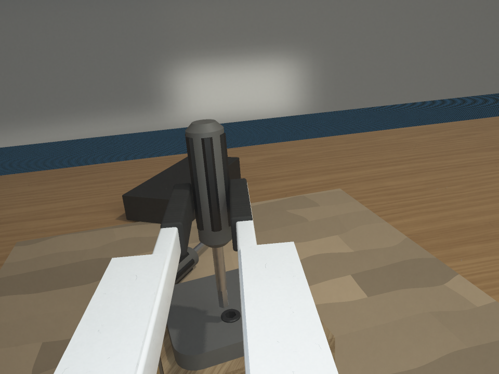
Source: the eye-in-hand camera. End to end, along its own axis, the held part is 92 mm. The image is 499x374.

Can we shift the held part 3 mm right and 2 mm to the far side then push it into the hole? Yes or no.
No. Roll the held part 16° counterclockwise, as seen from its top. Then make that move, and push it straight in.
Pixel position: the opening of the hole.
(230, 314)
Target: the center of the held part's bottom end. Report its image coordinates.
(223, 305)
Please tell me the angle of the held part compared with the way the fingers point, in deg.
90°
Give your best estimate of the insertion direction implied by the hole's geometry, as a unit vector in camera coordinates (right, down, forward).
[0.07, 0.93, 0.35]
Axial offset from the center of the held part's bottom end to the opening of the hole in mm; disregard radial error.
8 mm
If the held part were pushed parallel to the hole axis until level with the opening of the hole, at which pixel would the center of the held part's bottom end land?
(225, 318)
